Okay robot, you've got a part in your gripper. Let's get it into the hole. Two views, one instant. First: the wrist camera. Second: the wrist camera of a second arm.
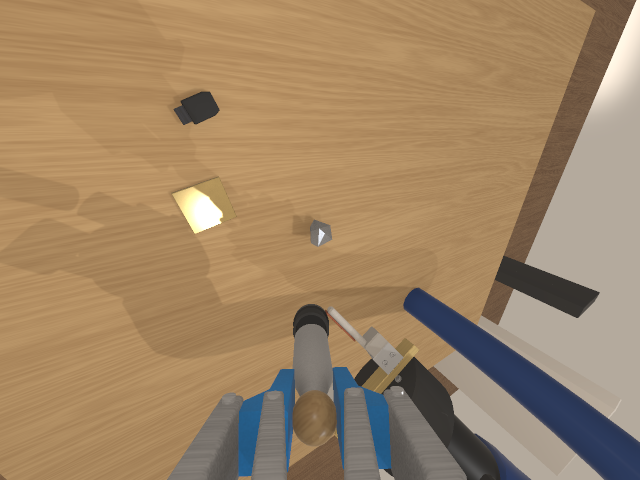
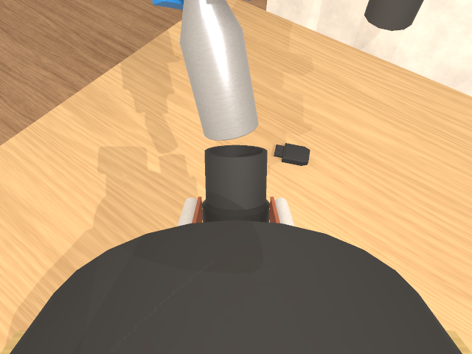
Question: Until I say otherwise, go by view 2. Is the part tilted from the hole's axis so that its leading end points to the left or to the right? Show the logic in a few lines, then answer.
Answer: Leading end at (231, 129)
30 mm back along its center line: (212, 42)
If it were straight, that would be at (230, 41)
The difference has a component of 17.7 px to the left
At about 3.02 px/mm, that's 17.7 / 3.02 = 5.9 mm
Its rear end leans asin(5.9 / 30) = 11° that way, so its leading end points to the right
Answer: right

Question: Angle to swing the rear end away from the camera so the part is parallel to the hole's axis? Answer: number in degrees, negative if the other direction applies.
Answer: 14

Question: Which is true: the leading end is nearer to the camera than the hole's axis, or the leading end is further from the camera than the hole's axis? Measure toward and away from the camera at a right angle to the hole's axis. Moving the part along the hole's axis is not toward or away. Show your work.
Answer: View 2: leading end at (231, 129), hole at (235, 150)
View 1: leading end at (311, 338), hole at (311, 331)
Let g be the gap along the axis, d the offset away from view 2's camera, and s the offset to the right in view 2
s ≈ -1.7 mm
In view 2 it looks 7.9 mm out along the axis: 0.98 g + 0.2 d = 7.9
In view 1 it looks 0.0 mm across the axis (right is positive): -0.72 d + 0.69 s = 0.0
Solving: g = 8.4 mm, d = -1.6 mm
Answer: nearer

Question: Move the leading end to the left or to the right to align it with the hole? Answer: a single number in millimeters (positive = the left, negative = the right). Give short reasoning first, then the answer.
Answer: Leading end at (231, 129), hole at (235, 150)
Gap along the axis ≈ 8.4 mm
Pushed straight in, it lands at (231, 151)
Its miss has a component of 4.6 px to the left
Scale that way ≈ 2.65 px/mm
Offset = 4.6 / 2.65 = 1.7 mm
Answer: -1.7

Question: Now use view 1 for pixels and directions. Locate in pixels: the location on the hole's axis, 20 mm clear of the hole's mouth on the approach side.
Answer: (310, 339)

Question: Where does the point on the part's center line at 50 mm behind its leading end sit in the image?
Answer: (314, 408)

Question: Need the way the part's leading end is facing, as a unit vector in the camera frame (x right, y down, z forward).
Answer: [-0.06, -0.19, 0.98]

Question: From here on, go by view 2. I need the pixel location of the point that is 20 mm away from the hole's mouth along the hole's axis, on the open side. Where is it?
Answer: (235, 96)

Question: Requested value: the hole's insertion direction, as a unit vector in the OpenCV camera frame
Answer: [0.00, 0.96, 0.28]

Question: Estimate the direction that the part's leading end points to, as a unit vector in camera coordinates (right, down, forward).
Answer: [0.19, 0.85, 0.49]

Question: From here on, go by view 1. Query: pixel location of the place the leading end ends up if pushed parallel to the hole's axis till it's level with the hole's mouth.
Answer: (311, 334)

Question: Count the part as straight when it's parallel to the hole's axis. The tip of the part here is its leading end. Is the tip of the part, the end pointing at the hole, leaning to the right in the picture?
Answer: No
